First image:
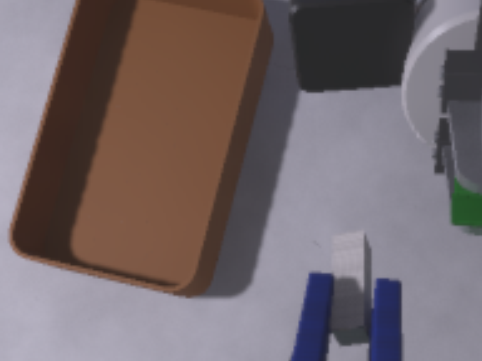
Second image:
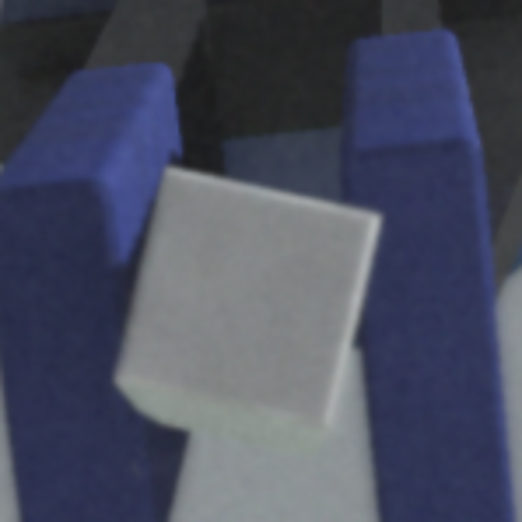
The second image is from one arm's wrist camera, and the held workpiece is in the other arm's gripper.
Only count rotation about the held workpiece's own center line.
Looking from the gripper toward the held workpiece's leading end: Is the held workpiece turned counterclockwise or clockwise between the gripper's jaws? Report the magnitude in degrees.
counterclockwise, 19°
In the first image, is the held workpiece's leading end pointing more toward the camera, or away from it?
away
